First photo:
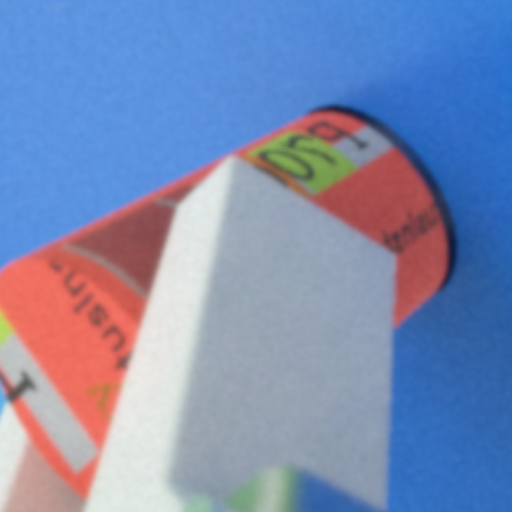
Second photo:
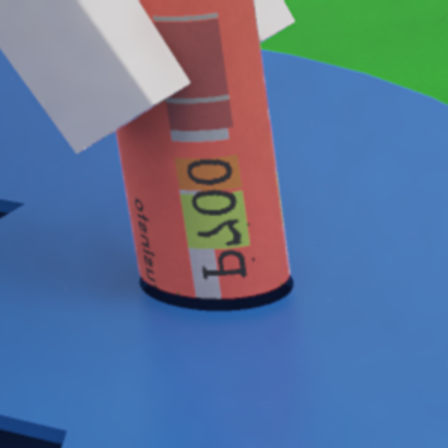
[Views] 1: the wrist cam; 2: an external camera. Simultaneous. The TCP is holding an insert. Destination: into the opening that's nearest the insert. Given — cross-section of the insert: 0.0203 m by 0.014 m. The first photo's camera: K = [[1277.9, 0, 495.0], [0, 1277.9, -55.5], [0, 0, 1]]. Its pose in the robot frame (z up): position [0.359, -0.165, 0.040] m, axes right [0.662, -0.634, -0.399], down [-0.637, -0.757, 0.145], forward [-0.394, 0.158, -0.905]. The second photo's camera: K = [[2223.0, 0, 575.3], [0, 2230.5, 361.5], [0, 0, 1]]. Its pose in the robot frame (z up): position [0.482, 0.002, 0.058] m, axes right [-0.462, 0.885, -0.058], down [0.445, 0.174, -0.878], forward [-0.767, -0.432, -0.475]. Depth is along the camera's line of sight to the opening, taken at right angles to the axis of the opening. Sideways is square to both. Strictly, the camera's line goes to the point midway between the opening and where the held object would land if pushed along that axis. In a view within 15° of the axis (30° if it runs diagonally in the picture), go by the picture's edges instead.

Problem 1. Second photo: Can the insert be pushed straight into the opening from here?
Yes. It's lined up and straight, so push it straight in.
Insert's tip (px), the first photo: (363, 207)
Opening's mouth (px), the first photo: (371, 202)
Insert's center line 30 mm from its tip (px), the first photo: (157, 345)
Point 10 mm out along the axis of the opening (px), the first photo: (315, 239)
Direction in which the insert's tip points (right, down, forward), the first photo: [0.40, -0.14, 0.91]
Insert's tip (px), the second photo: (214, 270)
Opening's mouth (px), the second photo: (216, 282)
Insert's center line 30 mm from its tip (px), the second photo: (179, 37)
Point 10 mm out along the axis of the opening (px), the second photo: (205, 208)
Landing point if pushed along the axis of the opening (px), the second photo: (215, 282)
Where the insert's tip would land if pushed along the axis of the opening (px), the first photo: (371, 201)
